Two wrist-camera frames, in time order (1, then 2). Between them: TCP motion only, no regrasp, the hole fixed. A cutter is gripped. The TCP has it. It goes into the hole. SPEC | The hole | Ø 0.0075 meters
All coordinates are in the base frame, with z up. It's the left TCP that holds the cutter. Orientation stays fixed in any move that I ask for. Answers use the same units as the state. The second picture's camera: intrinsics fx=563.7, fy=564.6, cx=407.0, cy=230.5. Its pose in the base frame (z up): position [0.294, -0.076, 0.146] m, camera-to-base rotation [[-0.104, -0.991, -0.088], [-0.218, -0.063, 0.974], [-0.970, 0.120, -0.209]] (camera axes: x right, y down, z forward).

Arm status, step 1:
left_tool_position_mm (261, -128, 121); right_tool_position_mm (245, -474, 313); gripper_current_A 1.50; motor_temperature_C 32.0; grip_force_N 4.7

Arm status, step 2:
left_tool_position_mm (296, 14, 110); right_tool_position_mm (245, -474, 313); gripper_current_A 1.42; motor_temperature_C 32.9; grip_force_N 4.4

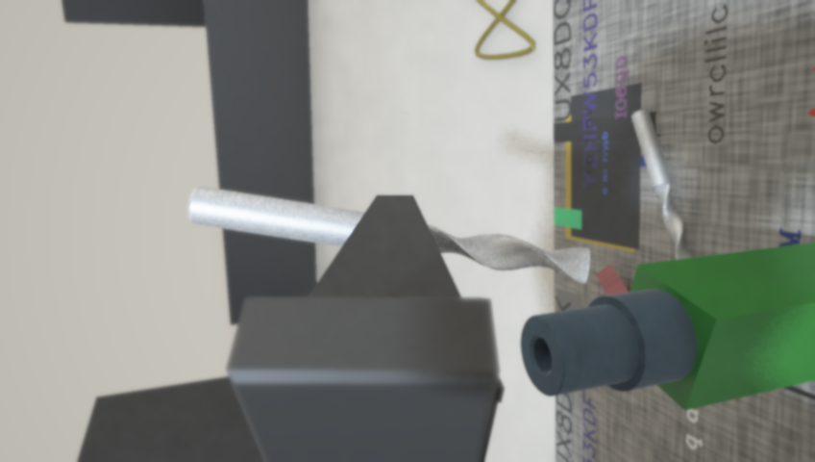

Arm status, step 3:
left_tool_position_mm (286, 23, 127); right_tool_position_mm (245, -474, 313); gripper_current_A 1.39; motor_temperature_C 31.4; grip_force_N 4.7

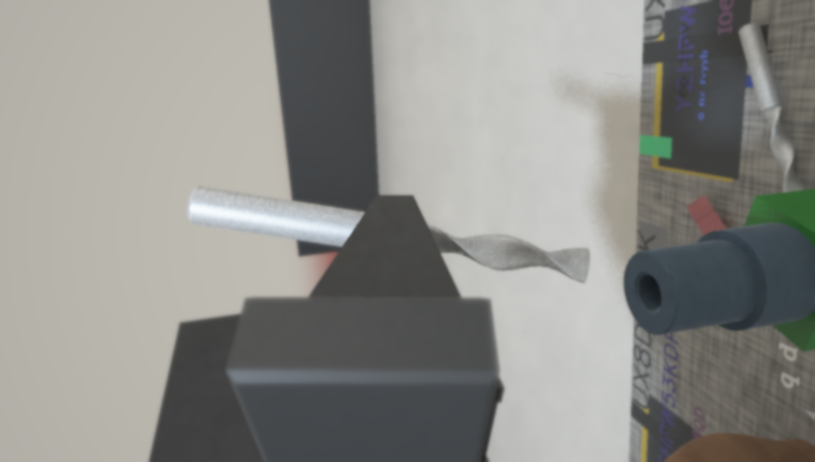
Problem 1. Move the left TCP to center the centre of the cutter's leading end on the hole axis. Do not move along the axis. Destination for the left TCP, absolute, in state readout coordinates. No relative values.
(277, 32, 127)
